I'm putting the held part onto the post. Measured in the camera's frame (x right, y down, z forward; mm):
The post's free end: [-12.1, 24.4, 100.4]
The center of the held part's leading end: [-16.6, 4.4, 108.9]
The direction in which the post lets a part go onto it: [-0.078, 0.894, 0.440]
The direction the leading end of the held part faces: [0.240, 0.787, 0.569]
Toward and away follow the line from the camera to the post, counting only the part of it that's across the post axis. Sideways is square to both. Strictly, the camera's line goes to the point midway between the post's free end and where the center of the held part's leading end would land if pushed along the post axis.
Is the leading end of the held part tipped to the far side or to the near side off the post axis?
far side
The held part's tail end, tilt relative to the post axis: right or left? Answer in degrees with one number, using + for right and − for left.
-19
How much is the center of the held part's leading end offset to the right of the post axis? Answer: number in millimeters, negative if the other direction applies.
-4
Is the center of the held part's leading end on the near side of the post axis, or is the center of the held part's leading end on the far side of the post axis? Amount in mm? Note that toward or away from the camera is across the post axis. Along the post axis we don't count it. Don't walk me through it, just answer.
17 mm to the far side
